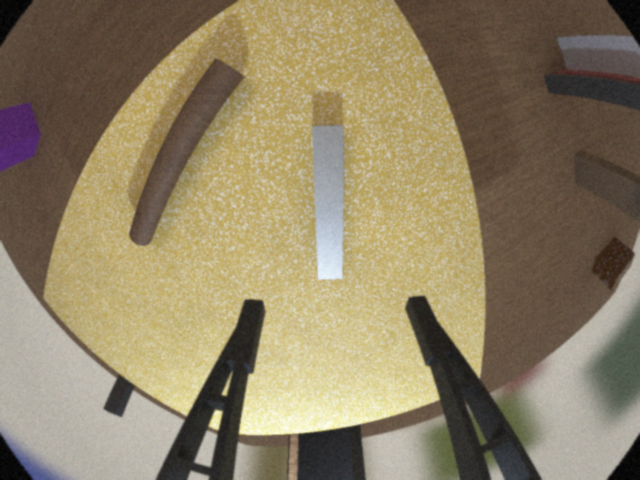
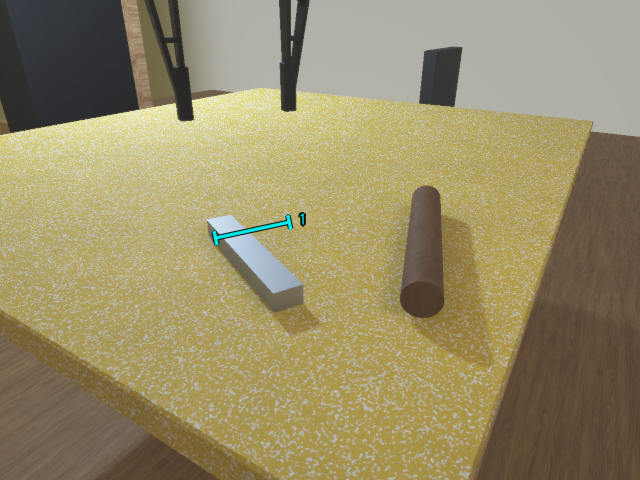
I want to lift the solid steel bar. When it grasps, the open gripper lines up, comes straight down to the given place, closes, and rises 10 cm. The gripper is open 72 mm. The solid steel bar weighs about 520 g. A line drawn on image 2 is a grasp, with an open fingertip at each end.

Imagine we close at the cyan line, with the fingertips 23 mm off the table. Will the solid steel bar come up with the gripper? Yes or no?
No
